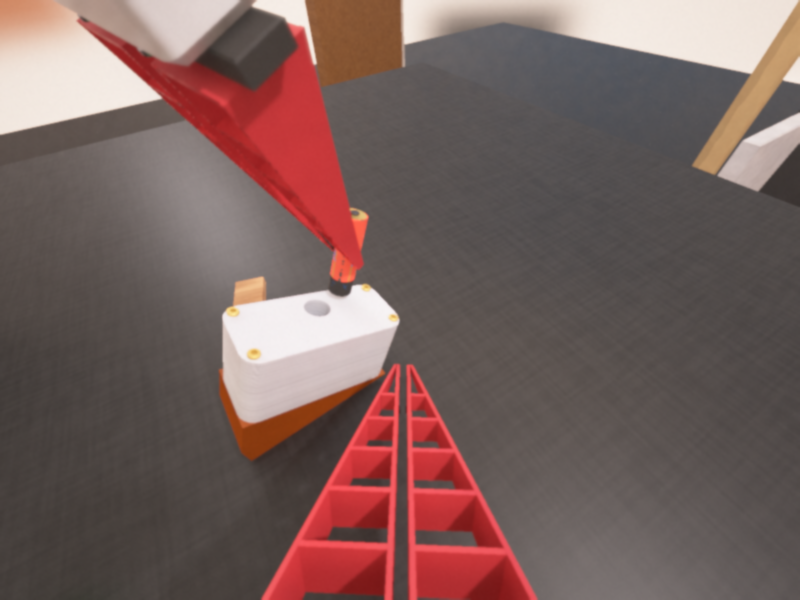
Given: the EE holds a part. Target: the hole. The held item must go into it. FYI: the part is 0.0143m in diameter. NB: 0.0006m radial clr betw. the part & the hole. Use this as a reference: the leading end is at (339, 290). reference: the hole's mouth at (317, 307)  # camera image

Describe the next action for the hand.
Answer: Move the part 10.4 mm to the left and 16.3 mm toward the viewer. Then guide it straight in.
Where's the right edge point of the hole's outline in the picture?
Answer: (331, 310)
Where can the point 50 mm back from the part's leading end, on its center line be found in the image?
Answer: (354, 213)
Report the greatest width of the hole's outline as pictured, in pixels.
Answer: 28 px
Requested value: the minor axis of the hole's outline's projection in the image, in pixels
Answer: 17 px
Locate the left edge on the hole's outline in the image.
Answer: (303, 305)
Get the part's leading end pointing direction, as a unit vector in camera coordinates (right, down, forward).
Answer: [-0.24, 0.78, 0.58]
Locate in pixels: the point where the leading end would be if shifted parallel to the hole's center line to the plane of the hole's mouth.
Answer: (338, 295)
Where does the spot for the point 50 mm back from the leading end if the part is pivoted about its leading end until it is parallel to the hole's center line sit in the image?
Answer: (357, 213)
